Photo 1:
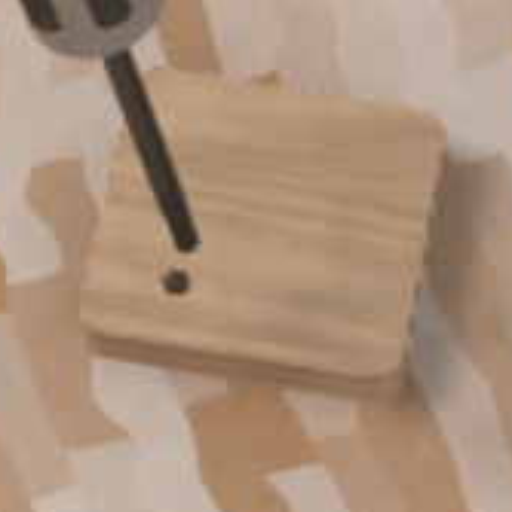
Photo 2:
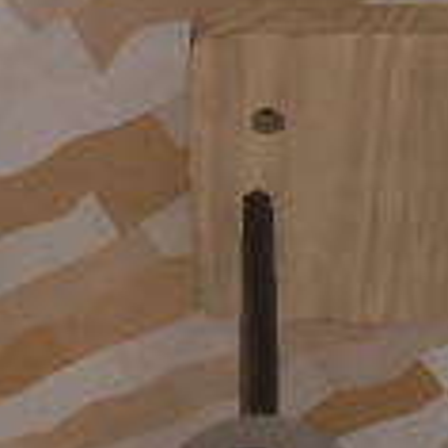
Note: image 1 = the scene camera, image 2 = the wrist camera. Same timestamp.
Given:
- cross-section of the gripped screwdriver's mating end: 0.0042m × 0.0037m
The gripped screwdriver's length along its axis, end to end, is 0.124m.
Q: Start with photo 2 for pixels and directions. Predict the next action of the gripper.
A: Swing the gripped screwdriver's back end 12° away from the camera, pivoting on its tip. Move the gripped screwdriver 1.2 mm right and 1.8 mm towards the camera. Then slide it straight in.
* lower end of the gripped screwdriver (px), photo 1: [187, 242]
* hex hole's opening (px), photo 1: [177, 282]
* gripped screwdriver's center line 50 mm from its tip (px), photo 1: [117, 56]
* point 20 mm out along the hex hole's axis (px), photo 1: [176, 217]
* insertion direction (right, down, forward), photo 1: [-0.01, 0.47, 0.88]
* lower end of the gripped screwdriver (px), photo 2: [257, 202]
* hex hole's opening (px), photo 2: [267, 122]
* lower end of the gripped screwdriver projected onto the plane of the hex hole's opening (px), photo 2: [258, 133]
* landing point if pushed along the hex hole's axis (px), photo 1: [187, 291]

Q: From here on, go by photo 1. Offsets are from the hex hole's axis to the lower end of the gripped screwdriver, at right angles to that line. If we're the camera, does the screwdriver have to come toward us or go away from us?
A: away from us

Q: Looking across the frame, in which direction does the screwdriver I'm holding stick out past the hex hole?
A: To the right.

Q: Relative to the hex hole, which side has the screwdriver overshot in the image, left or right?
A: Right
